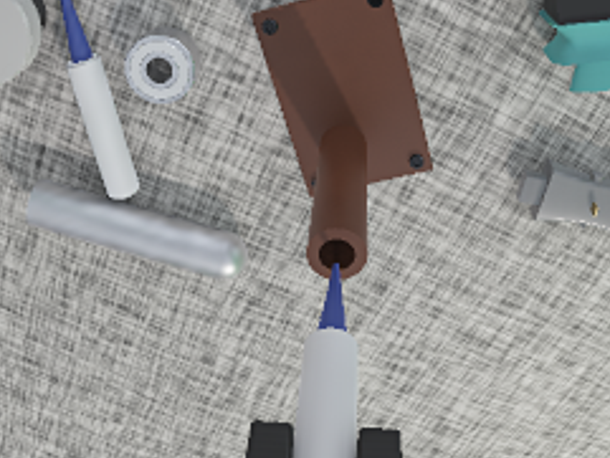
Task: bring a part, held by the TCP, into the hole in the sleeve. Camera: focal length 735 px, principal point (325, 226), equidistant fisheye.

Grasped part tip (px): (336, 265)
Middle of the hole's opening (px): (336, 254)
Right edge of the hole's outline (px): (355, 256)
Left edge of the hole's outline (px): (318, 253)
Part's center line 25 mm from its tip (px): (332, 321)
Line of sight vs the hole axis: 33°
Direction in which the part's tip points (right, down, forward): [0.05, -0.52, 0.86]
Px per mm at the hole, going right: 3.5
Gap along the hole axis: 4.2 mm
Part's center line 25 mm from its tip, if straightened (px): (332, 320)
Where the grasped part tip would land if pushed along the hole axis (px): (336, 257)
